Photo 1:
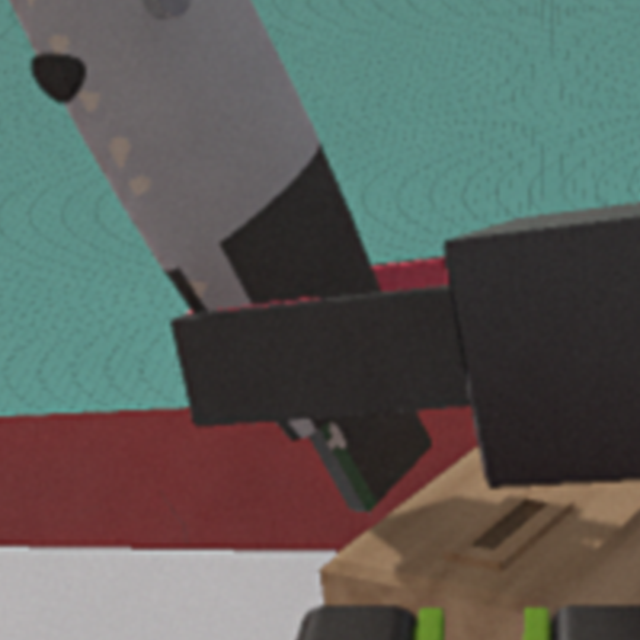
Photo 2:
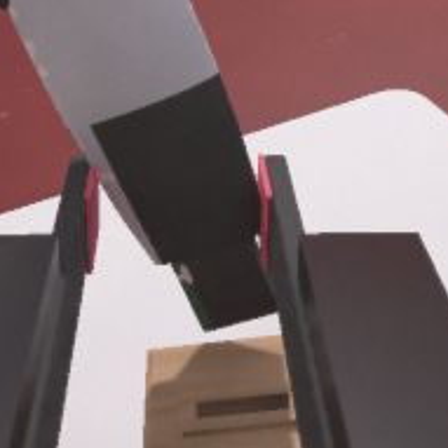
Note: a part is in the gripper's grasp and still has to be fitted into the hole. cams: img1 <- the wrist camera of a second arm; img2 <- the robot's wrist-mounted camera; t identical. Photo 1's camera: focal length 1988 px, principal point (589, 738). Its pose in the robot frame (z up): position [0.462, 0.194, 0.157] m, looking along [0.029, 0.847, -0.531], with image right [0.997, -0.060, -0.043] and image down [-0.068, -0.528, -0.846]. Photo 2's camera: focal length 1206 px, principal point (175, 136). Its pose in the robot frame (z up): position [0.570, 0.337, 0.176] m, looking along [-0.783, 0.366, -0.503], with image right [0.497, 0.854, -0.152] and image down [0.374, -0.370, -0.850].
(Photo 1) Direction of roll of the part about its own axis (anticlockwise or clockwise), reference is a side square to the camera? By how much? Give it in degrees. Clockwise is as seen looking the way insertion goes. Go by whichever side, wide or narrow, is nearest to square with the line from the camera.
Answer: 34° anticlockwise
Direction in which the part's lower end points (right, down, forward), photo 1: [0.37, 0.71, 0.61]
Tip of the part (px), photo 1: (393, 478)
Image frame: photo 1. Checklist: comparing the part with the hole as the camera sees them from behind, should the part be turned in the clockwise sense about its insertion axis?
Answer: No
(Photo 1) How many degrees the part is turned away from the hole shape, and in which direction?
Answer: 11° clockwise
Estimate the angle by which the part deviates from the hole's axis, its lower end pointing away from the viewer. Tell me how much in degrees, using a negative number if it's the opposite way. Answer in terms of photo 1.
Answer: 7
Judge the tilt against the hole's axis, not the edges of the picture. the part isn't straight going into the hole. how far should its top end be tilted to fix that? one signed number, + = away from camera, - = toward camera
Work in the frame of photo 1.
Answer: +7°
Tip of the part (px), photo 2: (244, 318)
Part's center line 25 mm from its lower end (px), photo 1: (291, 291)
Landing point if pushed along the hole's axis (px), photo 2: (246, 329)
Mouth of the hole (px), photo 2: (242, 405)
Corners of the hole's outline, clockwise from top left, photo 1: (468, 545), (525, 498), (550, 502), (493, 550)
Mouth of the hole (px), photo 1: (510, 523)
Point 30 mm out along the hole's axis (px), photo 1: (491, 256)
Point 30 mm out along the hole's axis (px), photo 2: (212, 224)
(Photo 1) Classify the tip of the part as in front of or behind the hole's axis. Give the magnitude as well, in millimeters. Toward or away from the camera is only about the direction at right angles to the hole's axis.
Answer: 9 mm behind
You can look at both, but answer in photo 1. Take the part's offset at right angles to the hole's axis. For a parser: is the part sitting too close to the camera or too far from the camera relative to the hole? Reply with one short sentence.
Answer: It is too far from the camera.
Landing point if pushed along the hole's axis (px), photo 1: (395, 496)
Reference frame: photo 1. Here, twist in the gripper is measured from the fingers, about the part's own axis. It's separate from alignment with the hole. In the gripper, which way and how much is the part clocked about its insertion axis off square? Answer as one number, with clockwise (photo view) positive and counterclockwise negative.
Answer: 16°
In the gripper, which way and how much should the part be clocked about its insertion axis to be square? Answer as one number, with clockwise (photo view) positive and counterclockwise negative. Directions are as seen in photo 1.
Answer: -16°
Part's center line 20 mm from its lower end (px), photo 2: (188, 198)
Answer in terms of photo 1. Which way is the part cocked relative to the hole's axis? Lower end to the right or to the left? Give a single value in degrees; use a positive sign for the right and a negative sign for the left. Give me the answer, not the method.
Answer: 20
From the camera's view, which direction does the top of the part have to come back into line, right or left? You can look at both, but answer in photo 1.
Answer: Right
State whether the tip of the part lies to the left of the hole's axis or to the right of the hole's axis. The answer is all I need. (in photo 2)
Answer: Right
